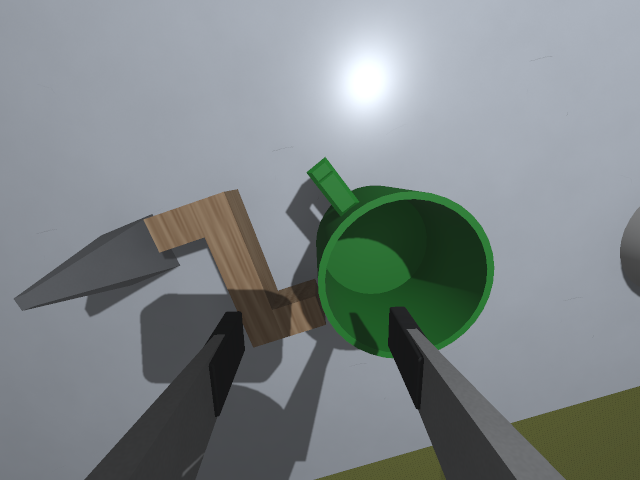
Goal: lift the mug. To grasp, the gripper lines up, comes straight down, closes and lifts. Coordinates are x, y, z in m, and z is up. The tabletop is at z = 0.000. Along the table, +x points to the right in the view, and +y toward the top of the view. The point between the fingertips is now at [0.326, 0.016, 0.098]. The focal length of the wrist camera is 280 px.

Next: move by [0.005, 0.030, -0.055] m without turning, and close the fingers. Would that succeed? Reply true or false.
true

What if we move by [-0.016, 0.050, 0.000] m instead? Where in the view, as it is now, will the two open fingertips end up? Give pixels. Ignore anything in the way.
[194, 213] and [355, 210]

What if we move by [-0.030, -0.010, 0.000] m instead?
[175, 353] and [319, 349]

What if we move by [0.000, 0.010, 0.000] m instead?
[242, 309] and [389, 305]

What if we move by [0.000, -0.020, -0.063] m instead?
[268, 306] and [361, 304]
